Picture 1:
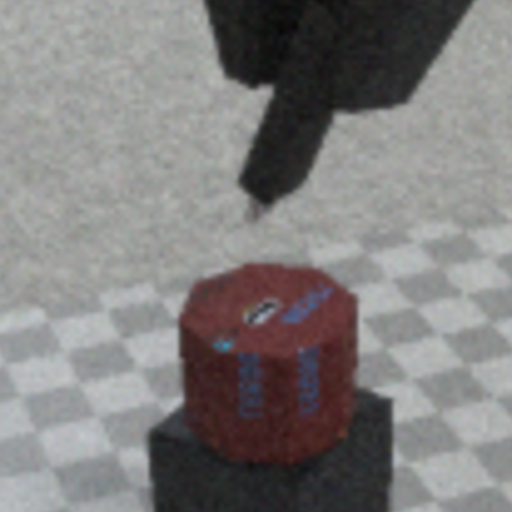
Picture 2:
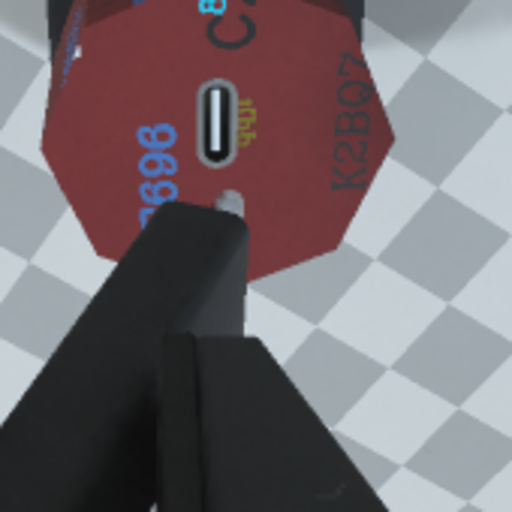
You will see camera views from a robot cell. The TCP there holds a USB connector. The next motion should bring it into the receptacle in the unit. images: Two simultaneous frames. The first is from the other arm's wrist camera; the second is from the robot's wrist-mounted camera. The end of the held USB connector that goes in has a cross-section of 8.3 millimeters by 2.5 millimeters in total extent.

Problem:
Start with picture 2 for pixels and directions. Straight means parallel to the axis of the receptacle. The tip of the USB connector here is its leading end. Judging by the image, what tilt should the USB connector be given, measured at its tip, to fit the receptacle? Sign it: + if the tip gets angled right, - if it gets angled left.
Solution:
-22°
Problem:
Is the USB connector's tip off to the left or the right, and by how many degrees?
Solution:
The right, 22°
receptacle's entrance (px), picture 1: (261, 312)
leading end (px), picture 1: (258, 213)
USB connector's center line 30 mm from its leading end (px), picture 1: (312, 82)
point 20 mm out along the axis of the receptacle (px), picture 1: (258, 222)
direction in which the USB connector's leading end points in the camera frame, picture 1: [-0.34, 0.64, 0.69]
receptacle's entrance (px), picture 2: (217, 124)
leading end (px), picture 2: (230, 229)
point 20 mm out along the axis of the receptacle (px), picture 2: (228, 218)
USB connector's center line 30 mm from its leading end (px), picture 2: (92, 450)
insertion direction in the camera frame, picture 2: [0.01, -0.53, 0.85]
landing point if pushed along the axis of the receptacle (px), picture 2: (217, 124)
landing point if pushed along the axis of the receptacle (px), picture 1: (262, 312)
